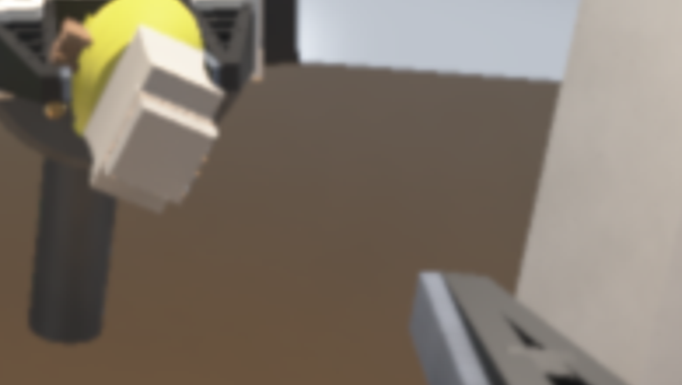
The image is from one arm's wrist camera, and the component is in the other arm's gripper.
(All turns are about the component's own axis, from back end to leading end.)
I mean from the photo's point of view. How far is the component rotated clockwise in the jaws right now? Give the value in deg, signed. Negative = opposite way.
28

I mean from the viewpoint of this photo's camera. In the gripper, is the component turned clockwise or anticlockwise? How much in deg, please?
Clockwise, 28 deg
